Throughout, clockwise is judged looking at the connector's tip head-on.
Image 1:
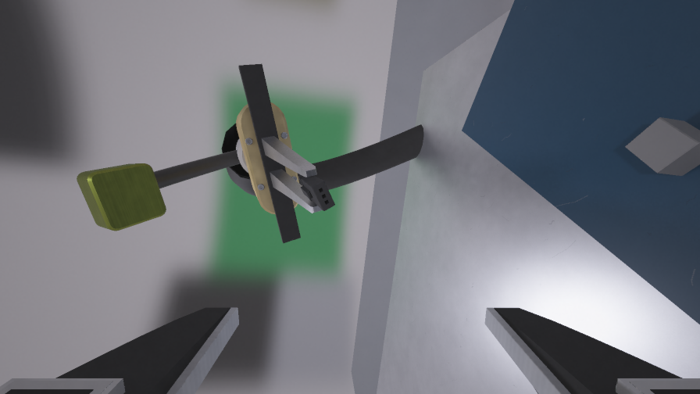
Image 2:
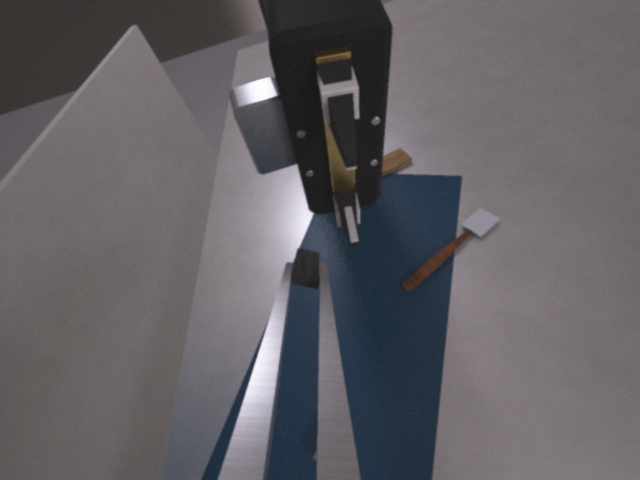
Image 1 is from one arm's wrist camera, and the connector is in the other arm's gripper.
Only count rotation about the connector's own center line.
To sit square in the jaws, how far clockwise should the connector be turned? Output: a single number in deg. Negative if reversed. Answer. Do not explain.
+15
